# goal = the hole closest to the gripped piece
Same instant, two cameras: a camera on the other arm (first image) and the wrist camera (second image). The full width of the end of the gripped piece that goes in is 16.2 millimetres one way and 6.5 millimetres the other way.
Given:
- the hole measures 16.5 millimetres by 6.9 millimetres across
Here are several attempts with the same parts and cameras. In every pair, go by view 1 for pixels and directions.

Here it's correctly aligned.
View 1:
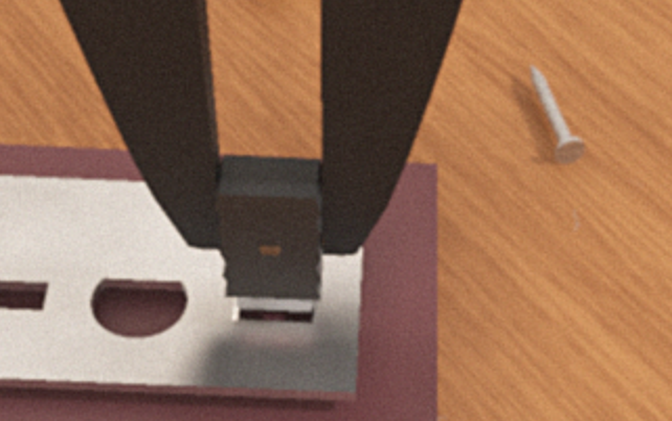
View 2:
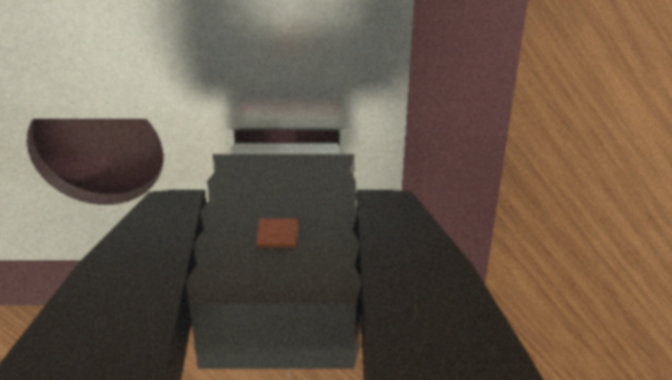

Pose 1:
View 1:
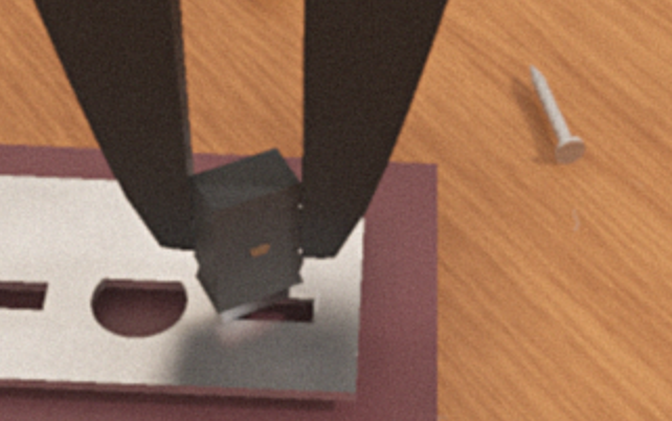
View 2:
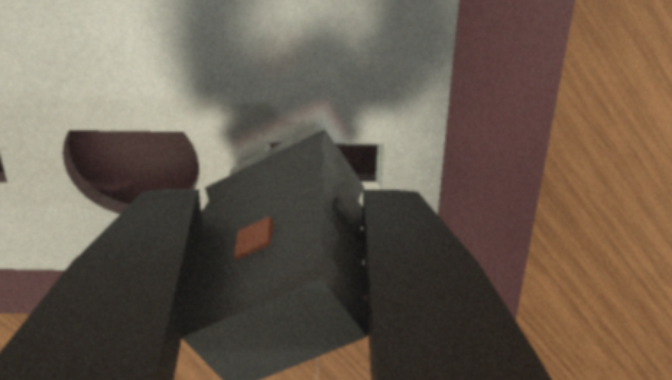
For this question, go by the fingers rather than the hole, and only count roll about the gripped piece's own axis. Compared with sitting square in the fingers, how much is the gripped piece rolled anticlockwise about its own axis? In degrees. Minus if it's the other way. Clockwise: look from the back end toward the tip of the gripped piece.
+30.1

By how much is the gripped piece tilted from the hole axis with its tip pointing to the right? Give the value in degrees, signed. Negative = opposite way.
-1.5

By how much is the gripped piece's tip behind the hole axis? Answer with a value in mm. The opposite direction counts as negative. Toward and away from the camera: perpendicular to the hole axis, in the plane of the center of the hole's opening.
+2

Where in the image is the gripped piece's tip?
(250, 299)

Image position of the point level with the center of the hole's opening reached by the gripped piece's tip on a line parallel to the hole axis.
(250, 301)

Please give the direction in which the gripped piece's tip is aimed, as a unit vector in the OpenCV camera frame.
[-0.06, 0.52, 0.85]

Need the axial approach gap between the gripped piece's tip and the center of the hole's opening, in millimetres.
0

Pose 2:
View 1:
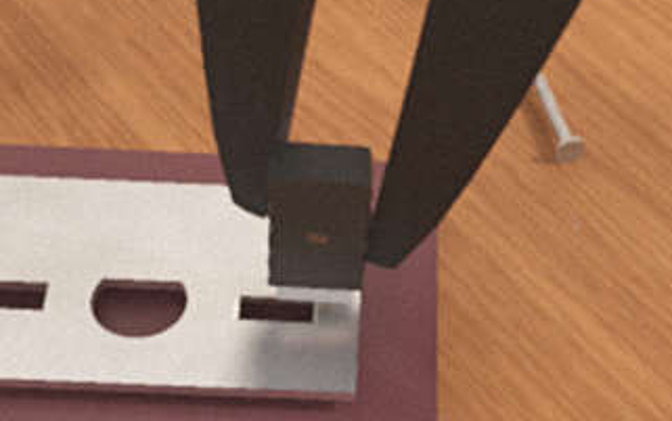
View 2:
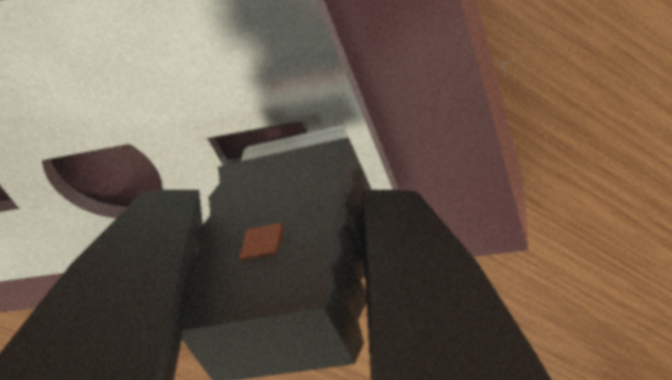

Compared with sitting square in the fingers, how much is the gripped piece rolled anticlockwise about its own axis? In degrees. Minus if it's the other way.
+20.5

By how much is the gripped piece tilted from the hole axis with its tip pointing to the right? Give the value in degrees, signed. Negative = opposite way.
-2.8

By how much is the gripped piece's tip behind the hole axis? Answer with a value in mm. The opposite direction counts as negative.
+1

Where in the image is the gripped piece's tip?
(314, 290)

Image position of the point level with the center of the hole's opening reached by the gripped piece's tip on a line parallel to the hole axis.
(314, 302)

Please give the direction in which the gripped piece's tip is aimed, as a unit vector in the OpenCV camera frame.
[-0.09, 0.55, 0.83]

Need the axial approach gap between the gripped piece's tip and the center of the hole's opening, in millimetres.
4

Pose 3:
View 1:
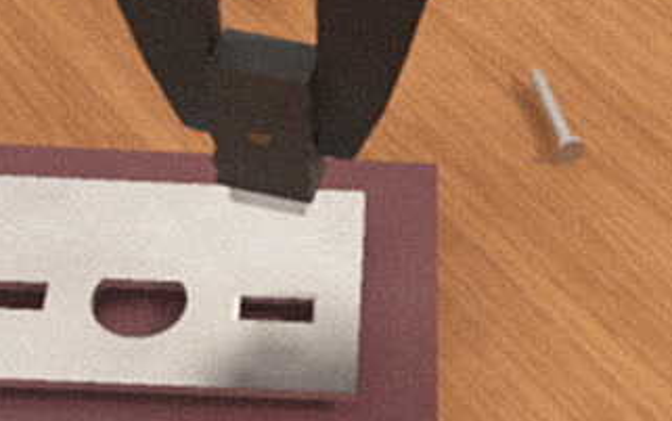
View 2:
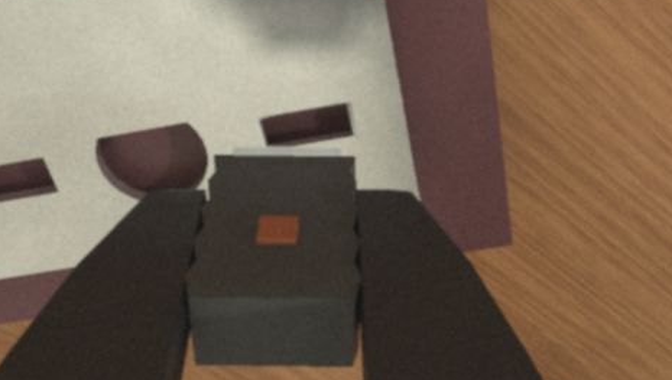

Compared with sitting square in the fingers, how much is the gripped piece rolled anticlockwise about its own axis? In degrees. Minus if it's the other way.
-0.5

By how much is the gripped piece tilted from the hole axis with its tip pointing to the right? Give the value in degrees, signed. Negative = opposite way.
0.0

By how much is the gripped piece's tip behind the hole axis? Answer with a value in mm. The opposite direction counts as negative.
+8

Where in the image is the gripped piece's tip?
(272, 198)

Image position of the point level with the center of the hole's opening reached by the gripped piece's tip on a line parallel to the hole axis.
(276, 277)

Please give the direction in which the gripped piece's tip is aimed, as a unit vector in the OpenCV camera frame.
[-0.04, 0.53, 0.85]

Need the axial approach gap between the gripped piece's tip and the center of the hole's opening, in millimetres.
24

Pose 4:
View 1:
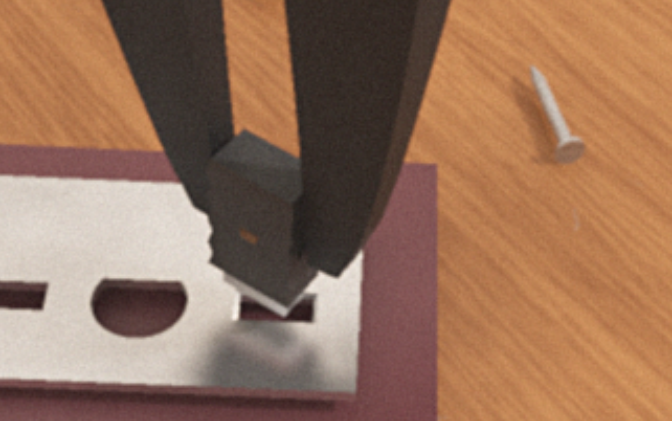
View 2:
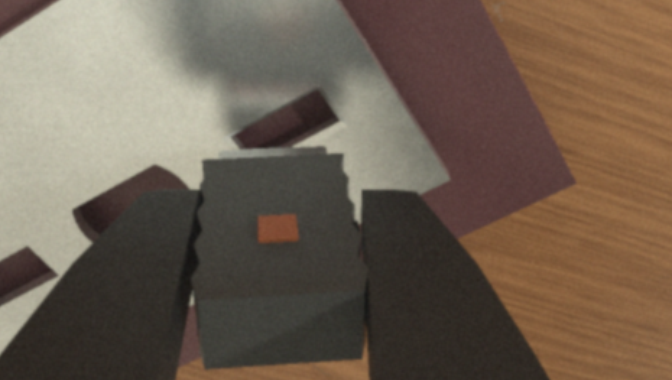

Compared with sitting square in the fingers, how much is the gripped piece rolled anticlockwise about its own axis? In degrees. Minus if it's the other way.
+0.1

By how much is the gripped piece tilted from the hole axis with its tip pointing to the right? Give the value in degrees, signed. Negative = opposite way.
-4.0

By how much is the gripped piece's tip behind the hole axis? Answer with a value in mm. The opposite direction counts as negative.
-1

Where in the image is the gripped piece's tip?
(262, 290)

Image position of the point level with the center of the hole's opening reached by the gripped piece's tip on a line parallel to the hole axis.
(263, 309)

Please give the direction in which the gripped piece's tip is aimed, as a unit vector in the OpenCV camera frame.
[-0.11, 0.52, 0.85]

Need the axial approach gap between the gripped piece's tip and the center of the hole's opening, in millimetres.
6
